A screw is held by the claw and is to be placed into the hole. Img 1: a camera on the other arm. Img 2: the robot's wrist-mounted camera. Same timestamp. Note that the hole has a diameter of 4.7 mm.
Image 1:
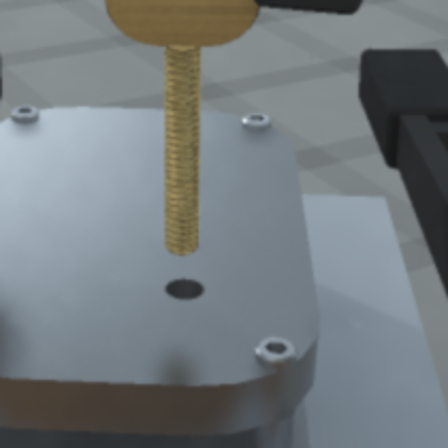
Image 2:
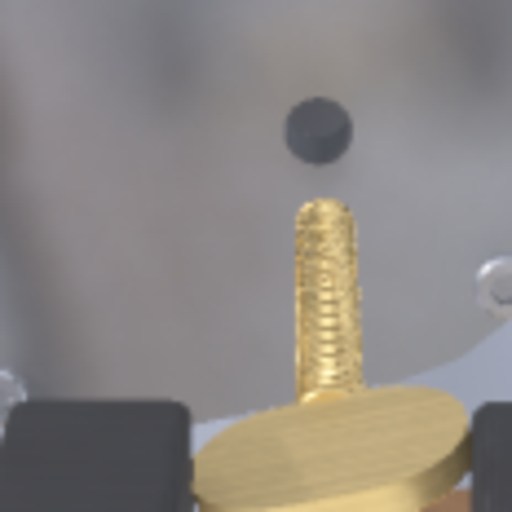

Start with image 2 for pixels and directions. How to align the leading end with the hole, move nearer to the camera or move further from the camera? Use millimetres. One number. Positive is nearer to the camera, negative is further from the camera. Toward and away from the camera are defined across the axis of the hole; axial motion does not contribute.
3.8
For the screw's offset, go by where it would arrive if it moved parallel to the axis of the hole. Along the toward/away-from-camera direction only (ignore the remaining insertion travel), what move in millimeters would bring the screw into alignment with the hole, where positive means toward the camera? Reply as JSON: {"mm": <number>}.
{"mm": 3.8}
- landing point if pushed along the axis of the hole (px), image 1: [180, 306]
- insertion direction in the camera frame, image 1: [-0.02, 0.93, 0.37]
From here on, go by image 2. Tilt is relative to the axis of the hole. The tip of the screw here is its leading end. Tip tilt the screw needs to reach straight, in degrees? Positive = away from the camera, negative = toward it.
+6°
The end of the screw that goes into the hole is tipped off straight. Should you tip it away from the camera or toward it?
away
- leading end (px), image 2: [325, 223]
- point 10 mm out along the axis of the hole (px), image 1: [186, 214]
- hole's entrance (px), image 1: [184, 289]
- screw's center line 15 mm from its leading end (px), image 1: [182, 132]
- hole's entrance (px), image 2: [318, 131]
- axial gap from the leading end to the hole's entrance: 8.0 mm
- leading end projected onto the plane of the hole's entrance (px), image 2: [324, 186]
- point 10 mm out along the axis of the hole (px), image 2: [318, 177]
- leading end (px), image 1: [181, 246]
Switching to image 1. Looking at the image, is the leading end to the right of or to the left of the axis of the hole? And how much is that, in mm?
0.5 mm left
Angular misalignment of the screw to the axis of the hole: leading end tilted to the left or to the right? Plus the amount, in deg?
1° right
